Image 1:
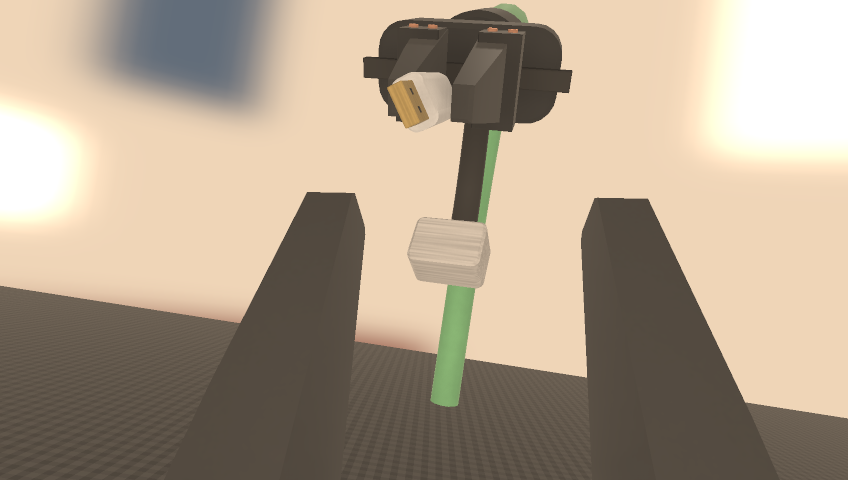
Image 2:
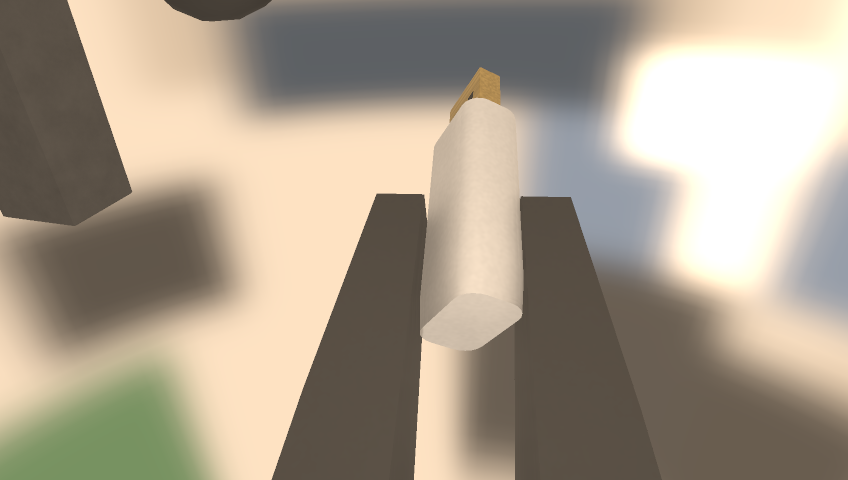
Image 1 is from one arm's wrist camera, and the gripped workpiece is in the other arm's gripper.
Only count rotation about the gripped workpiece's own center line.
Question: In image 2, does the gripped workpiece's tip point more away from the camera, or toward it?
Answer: Away
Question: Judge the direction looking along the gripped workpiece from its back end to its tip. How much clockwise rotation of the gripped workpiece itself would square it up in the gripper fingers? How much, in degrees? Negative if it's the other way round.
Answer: -29
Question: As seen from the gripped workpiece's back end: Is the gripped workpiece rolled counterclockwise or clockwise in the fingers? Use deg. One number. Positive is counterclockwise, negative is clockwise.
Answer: -29
